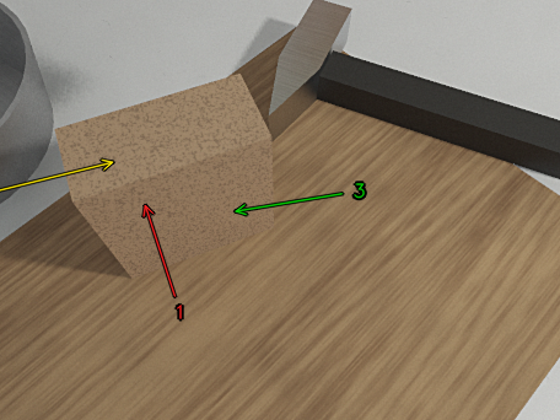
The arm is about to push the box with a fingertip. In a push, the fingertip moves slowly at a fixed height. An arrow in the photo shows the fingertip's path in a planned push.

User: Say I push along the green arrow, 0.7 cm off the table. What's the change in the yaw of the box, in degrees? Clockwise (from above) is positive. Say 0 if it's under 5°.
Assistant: 0
